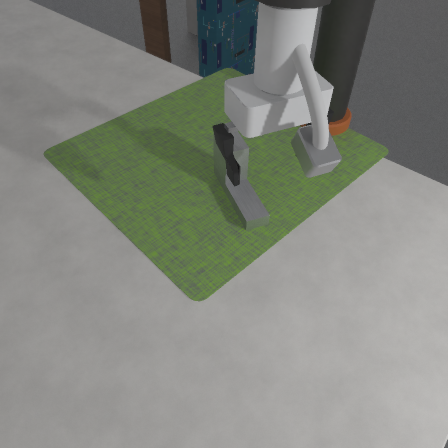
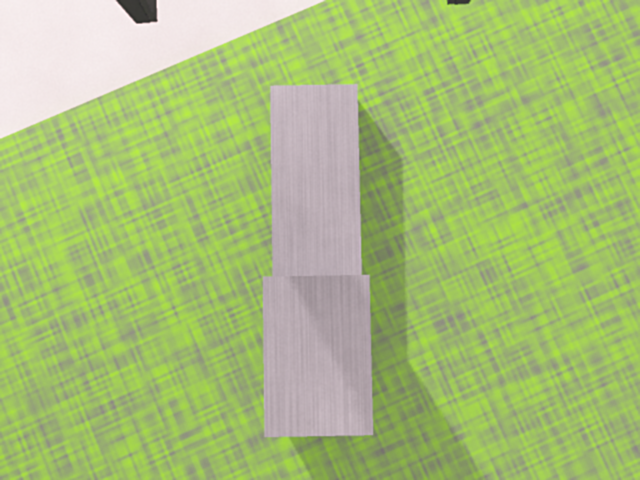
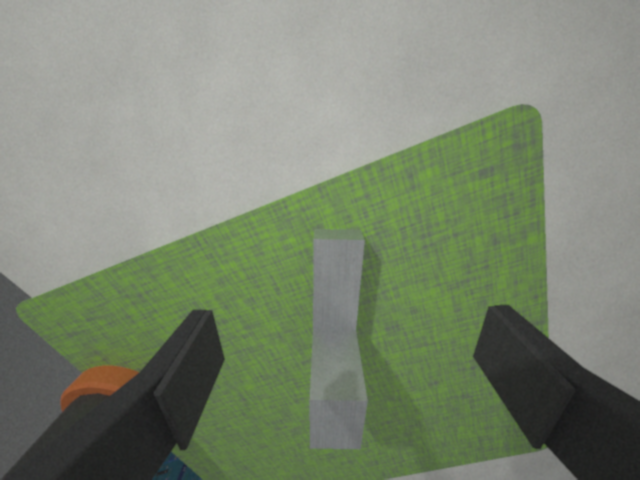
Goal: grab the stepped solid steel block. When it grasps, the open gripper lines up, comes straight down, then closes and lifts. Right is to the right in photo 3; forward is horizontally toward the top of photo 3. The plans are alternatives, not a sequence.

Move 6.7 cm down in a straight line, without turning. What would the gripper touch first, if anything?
Nothing

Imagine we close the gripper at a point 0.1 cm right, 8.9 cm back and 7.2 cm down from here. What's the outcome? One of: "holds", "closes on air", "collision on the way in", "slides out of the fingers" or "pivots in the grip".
holds

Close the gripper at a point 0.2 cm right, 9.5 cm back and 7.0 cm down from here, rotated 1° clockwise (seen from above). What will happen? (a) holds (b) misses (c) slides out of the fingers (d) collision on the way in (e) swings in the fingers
a

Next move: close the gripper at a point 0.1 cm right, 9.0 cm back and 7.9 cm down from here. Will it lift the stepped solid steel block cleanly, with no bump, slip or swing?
Yes

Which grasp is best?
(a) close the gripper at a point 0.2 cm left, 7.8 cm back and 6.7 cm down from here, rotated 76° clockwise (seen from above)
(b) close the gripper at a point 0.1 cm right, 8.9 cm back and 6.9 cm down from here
(b)

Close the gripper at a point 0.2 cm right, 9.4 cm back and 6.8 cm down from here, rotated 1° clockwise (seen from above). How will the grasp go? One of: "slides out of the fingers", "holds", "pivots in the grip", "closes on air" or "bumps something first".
holds

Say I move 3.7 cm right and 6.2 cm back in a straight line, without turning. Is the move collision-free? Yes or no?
Yes
